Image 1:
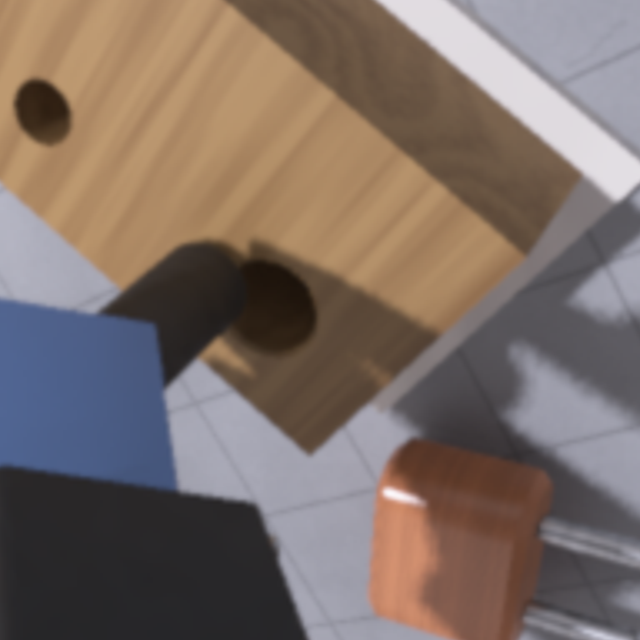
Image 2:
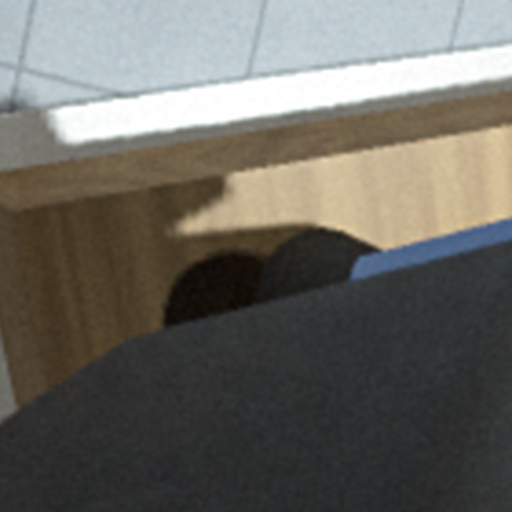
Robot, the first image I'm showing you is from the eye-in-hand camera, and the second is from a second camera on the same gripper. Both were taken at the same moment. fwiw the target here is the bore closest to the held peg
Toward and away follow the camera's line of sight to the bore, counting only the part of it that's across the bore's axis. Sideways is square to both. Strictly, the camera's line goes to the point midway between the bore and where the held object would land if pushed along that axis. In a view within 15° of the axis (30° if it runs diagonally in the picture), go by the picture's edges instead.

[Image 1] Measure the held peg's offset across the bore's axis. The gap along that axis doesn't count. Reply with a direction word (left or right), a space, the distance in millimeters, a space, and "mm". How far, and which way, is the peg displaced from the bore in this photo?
left 9 mm
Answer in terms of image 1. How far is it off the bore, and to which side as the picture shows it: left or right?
9 mm to the left
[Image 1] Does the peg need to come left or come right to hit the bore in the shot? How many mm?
Right, 9 mm
